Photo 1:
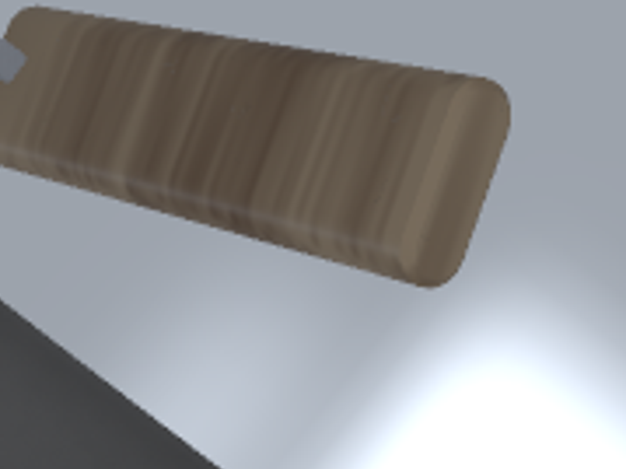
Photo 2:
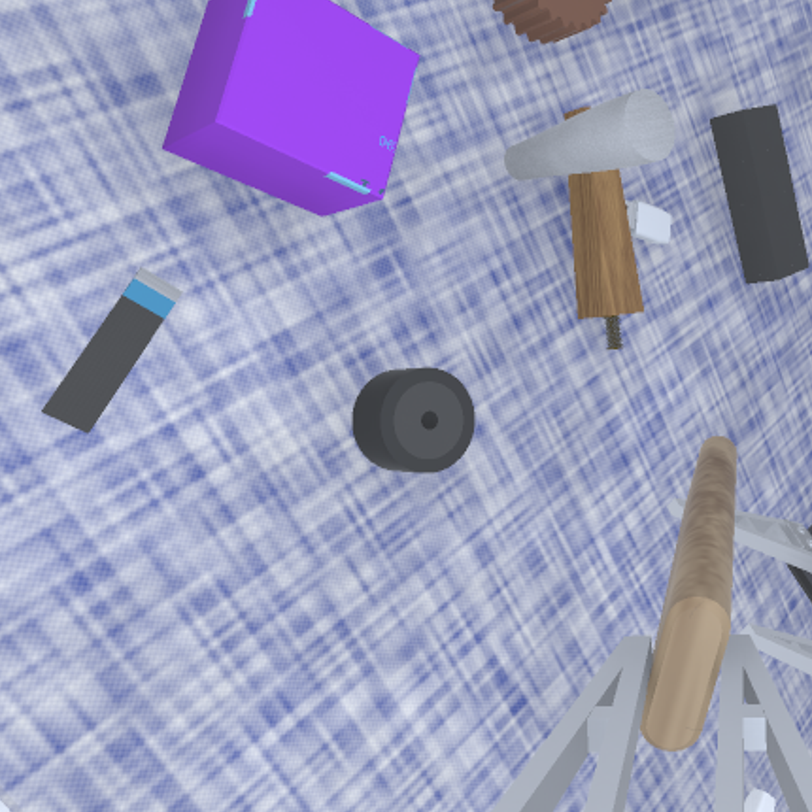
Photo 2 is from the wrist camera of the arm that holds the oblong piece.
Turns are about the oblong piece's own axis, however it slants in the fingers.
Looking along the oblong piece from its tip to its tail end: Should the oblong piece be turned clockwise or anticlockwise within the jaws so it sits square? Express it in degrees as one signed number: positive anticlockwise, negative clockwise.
-16
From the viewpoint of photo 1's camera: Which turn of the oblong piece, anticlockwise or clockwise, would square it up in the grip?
clockwise
